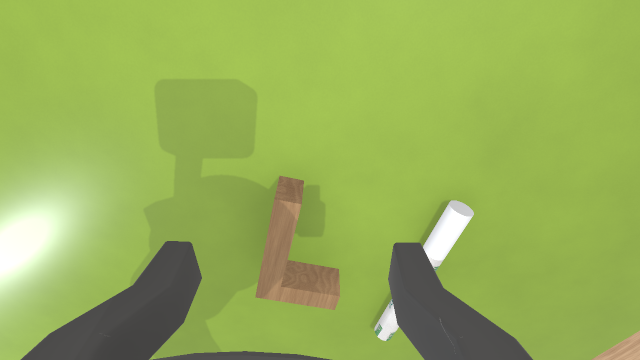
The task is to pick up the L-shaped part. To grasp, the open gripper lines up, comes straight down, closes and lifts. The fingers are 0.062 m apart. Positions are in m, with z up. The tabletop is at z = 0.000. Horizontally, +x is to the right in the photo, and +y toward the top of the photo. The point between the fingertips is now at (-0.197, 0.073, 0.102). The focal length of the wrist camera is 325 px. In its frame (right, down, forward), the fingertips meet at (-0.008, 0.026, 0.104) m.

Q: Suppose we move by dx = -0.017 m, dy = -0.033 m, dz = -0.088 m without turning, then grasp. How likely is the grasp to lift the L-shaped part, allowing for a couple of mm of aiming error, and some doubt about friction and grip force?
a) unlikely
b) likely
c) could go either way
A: b
